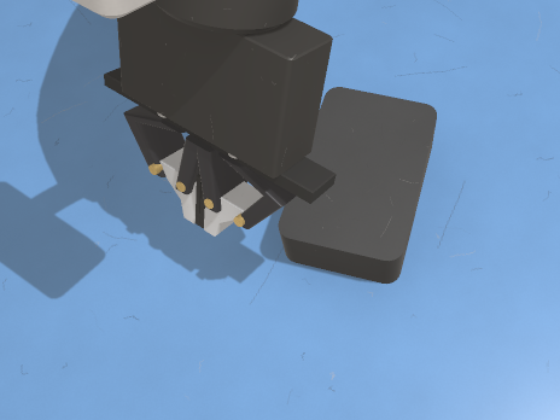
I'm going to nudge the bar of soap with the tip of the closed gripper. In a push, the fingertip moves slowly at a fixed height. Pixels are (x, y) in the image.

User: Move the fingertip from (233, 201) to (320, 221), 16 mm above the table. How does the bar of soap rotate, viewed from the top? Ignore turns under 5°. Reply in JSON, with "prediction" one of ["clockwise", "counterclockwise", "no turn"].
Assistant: {"prediction": "counterclockwise"}
